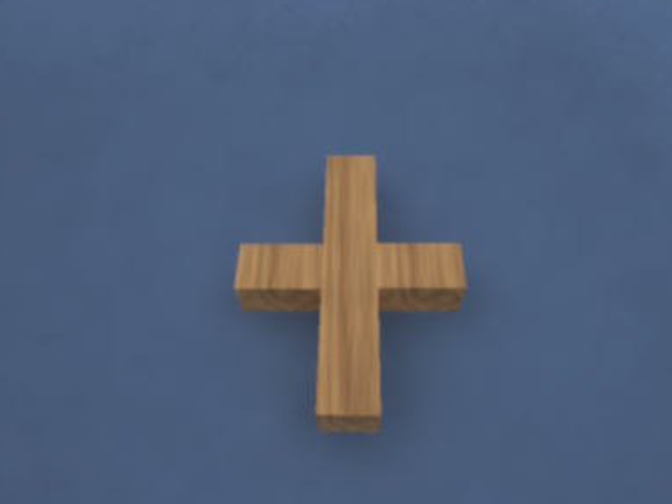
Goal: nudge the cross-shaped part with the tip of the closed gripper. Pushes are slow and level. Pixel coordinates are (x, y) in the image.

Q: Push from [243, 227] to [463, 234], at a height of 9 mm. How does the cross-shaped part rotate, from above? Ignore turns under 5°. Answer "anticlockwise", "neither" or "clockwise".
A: clockwise
